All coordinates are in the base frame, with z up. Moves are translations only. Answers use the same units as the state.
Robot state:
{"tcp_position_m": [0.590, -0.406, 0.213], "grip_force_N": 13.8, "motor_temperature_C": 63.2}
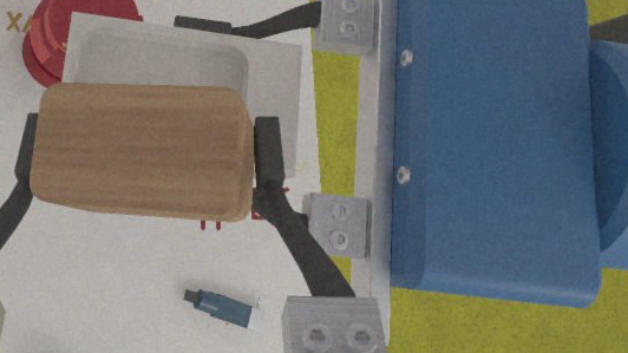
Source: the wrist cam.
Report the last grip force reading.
13.8 N
